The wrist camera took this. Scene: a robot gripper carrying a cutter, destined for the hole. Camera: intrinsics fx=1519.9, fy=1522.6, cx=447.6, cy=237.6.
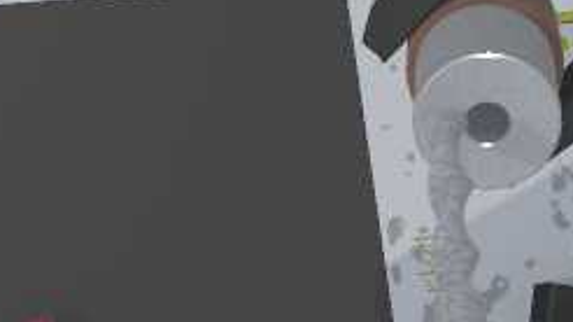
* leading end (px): (446, 118)
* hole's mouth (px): (487, 124)
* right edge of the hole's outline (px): (509, 123)
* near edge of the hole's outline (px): (487, 103)
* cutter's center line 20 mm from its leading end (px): (452, 201)
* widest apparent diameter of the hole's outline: 45 px
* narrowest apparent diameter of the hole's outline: 41 px
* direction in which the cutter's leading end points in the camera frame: [-0.04, -0.59, 0.81]
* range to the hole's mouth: 21.1 cm
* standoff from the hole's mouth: 2.4 mm
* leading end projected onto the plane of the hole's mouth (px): (446, 110)
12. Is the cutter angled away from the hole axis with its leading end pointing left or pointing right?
left
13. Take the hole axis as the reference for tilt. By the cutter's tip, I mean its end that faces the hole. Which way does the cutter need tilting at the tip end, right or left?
Right
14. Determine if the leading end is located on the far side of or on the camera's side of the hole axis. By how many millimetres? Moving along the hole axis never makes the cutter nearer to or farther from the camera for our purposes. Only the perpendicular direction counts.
2.1 mm to the camera's side
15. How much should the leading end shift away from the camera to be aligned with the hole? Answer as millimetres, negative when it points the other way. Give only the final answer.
2.1
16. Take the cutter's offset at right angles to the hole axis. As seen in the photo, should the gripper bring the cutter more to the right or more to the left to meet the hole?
It should bring it more to the right.
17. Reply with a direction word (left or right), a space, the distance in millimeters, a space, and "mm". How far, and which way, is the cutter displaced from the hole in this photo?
left 5.6 mm
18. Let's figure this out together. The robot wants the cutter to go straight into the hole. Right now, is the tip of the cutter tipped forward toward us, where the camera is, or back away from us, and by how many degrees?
Forward toward us, 7 degrees.
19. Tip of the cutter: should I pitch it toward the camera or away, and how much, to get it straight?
Away, 7°
